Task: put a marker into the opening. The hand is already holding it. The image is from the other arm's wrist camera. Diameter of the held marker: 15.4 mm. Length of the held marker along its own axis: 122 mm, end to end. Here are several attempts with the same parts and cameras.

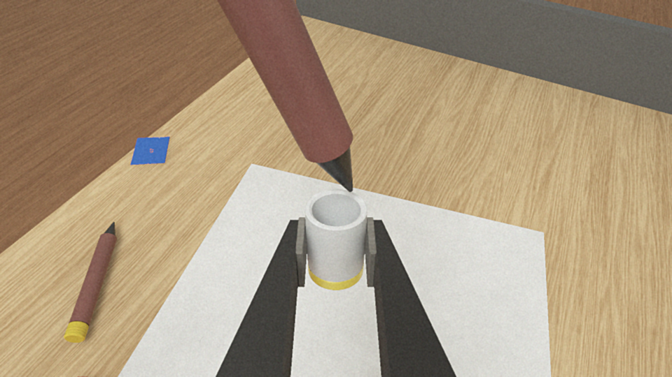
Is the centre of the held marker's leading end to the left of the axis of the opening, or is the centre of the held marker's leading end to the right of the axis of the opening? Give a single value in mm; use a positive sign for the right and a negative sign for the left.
5
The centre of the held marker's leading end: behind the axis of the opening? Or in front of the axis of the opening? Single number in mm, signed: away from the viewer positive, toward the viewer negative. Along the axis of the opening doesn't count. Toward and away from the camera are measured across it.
0
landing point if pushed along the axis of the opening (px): (350, 207)

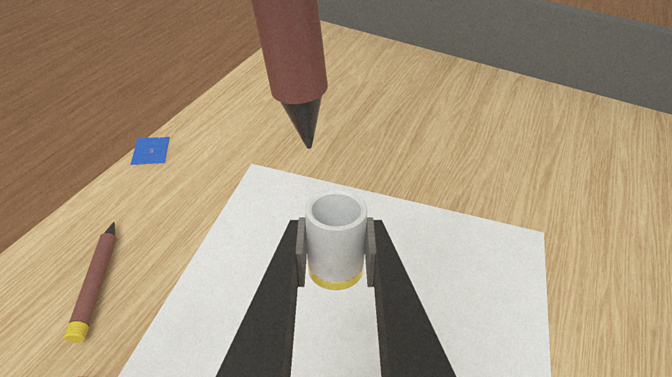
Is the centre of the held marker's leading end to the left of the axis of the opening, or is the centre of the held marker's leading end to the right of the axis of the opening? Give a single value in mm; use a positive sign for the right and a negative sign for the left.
-8
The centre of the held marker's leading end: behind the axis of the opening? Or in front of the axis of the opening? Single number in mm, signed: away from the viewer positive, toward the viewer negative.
3
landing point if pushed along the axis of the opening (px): (311, 202)

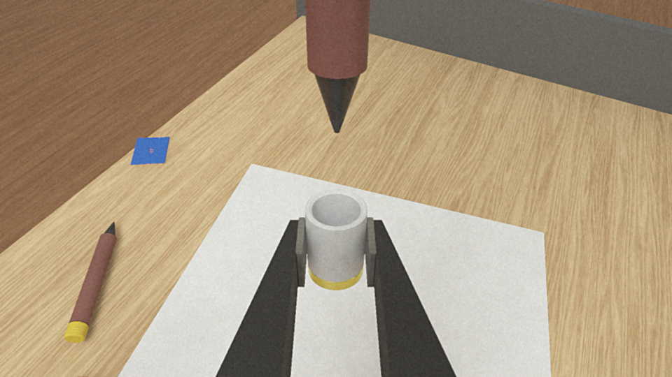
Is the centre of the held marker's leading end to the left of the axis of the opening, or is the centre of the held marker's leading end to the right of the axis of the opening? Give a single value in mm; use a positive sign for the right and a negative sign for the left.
0
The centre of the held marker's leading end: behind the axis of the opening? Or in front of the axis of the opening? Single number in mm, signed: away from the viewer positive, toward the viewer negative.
0
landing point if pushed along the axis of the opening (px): (336, 207)

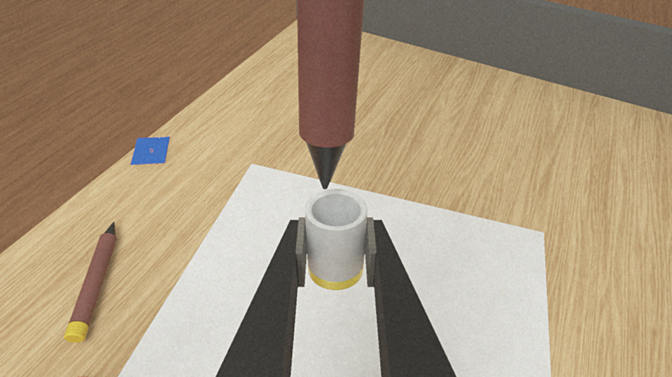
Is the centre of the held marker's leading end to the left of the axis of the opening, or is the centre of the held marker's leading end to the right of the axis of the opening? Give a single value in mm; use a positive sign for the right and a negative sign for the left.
-4
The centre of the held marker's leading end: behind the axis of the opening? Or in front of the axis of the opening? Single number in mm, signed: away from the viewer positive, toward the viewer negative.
-3
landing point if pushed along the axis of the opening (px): (325, 213)

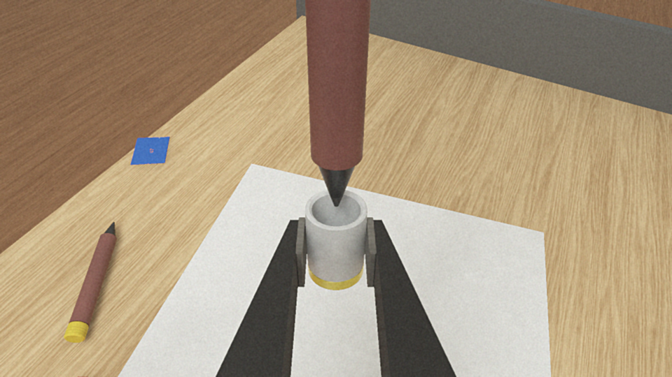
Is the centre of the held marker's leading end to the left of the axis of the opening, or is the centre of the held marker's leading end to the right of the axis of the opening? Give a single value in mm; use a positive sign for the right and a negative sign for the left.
0
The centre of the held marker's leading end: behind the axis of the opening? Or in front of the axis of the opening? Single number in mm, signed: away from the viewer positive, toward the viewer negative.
0
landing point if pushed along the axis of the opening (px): (336, 207)

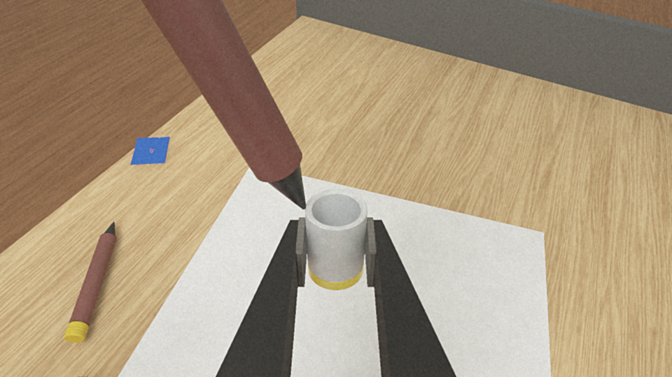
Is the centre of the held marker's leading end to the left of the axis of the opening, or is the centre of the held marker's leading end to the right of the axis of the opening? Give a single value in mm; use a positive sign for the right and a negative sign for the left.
-10
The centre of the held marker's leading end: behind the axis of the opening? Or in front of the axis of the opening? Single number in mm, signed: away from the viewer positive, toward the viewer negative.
0
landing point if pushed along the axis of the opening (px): (304, 208)

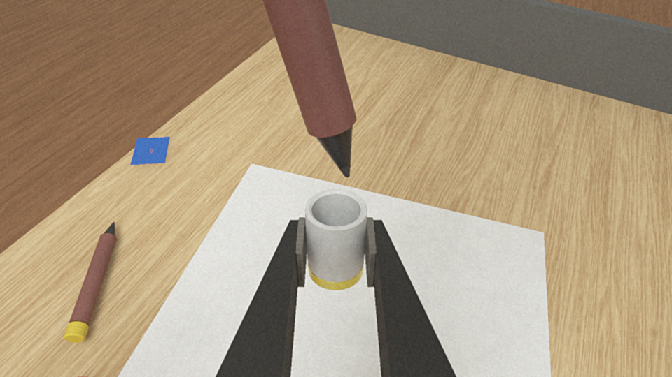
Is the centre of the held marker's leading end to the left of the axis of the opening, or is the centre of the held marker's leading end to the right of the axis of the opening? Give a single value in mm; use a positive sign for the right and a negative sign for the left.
3
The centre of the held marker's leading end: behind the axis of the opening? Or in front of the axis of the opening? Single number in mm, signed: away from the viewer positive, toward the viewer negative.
7
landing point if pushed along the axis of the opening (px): (347, 194)
